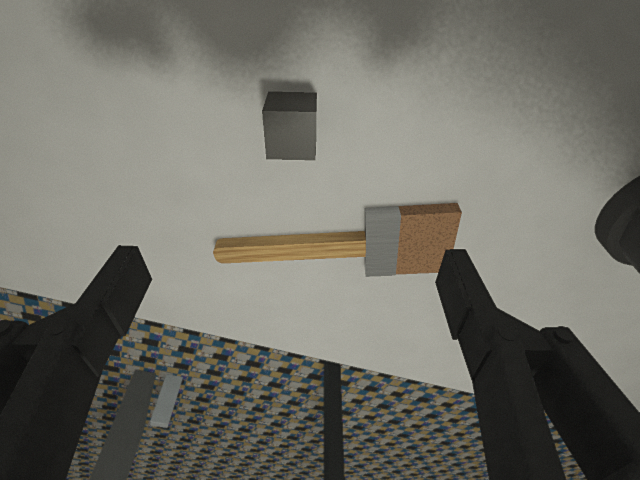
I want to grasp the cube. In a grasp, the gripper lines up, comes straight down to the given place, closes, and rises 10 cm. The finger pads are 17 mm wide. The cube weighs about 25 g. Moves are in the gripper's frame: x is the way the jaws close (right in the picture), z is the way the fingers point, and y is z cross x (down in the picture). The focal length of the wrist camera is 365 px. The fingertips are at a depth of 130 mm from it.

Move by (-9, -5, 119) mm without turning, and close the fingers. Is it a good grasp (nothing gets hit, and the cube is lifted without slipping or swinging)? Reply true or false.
true

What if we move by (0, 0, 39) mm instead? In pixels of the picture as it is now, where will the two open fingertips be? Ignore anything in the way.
(178, 199) and (418, 201)

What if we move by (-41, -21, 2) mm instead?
(4, 211) and (326, 215)
